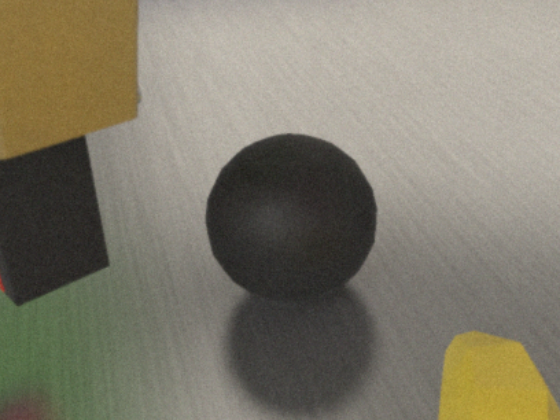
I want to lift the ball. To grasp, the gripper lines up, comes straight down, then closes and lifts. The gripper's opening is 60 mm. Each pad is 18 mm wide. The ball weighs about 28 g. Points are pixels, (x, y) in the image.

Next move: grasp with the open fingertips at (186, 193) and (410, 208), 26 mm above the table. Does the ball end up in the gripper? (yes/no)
yes
